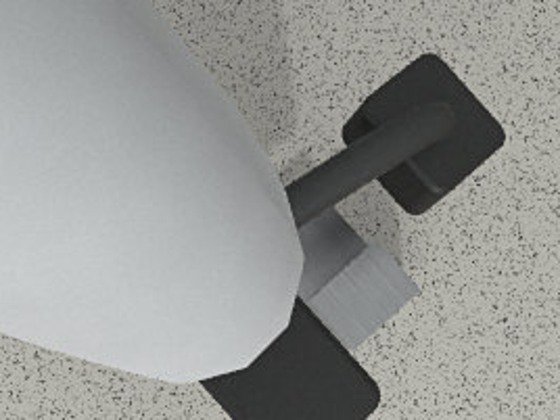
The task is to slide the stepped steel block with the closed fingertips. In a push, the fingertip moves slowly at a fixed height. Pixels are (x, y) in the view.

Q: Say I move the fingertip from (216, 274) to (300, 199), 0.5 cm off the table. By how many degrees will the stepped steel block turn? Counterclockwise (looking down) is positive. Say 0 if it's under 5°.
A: -41
